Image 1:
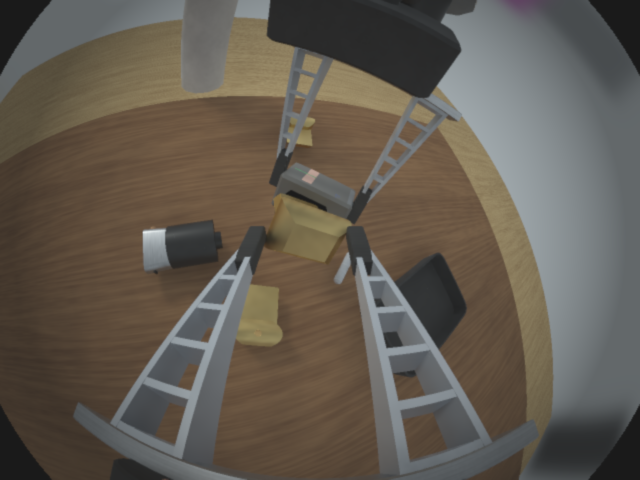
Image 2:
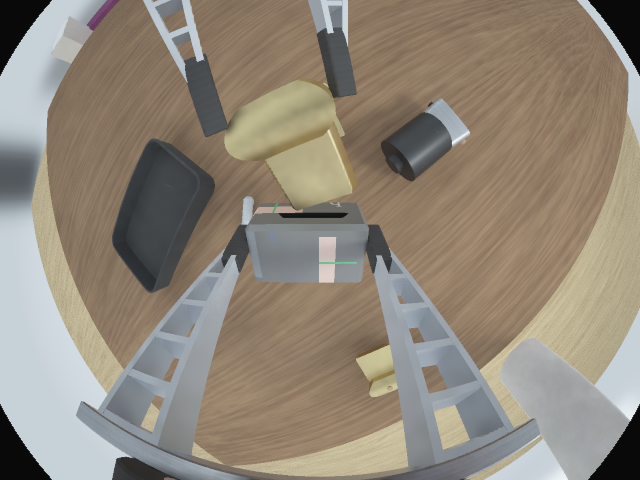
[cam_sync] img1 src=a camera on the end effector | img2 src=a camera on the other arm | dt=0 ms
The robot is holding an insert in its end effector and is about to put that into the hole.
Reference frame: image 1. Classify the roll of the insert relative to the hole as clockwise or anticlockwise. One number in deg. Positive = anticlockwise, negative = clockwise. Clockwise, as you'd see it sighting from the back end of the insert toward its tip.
-3

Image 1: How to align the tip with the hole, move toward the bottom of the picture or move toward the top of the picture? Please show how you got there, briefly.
Tip at x=297, y=202, hole at x=307, y=201
Gap along the axis ≈ 8.1 mm
Pushed straight in, it lands at x=301, y=197
Its miss has a component of 2.9 px toward the top of the picture
Scale that way ≈ 1.3 px/mm
Offset = 2.9 / 1.3 = 2.2 mm
=> down

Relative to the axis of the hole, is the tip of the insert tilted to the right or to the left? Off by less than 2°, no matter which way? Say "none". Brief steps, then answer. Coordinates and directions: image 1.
Tip at x=297, y=202
50 mm back along its center line: x=310, y=243
If it were straight, that would be at x=266, y=245
The difference has a component of 41.4 px to the right
At about 1.96 px/mm, that's 41.4 / 1.96 = 21.1 mm
Its back end leans asin(21.1 / 50) = 25° that way, so its tip points to the left
=> left

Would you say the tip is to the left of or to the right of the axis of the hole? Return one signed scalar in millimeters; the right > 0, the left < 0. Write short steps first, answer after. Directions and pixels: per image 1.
Tip at x=297, y=202, hole at x=307, y=201
Gap along the axis ≈ 8.1 mm
Pushed straight in, it lands at x=301, y=197
Its miss has a component of 5.9 px to the left
Scale that way ≈ 1.38 px/mm
Offset = 5.9 / 1.38 = 4.3 mm
=> -4.3

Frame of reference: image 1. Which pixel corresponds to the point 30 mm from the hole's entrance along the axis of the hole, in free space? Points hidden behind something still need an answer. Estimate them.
x=293, y=221

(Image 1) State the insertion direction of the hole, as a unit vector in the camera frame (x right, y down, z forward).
[0.22, -0.55, 0.80]

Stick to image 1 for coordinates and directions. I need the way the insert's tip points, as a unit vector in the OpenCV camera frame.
[-0.21, -0.54, 0.82]

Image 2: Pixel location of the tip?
x=323, y=199

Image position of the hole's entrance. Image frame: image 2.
x=313, y=215

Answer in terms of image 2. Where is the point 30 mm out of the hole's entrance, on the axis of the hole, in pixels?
x=312, y=149

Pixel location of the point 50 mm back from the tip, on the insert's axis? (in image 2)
x=270, y=93

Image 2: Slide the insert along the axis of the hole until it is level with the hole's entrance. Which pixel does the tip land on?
x=323, y=215
